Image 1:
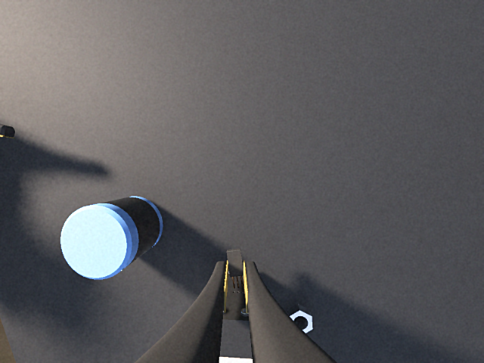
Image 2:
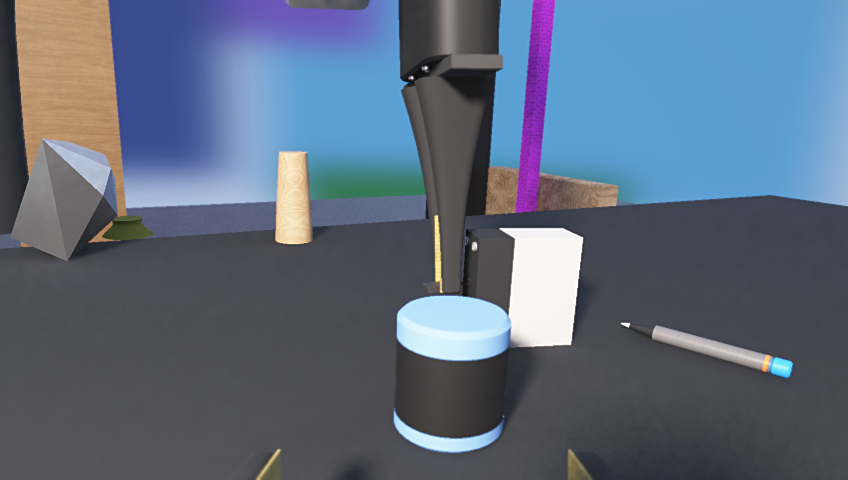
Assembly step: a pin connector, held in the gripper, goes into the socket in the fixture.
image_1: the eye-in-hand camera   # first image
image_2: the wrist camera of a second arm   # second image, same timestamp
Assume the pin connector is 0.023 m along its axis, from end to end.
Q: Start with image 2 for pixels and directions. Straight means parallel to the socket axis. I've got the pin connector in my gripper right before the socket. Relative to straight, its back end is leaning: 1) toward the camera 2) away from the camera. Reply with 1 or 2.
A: 1
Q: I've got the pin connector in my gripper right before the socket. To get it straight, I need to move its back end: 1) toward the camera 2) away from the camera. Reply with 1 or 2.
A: 2
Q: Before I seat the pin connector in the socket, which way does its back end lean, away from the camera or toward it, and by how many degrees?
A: Toward the camera, by 6 degrees.
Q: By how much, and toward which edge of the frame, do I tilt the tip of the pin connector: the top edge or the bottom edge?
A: 5° toward the bottom edge
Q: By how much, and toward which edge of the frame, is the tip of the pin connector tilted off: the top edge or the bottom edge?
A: 5° toward the top edge
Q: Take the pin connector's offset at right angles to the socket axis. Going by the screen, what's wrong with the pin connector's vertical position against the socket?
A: It's low
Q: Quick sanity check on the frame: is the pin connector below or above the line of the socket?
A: Below
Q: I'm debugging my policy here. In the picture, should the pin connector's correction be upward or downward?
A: Upward
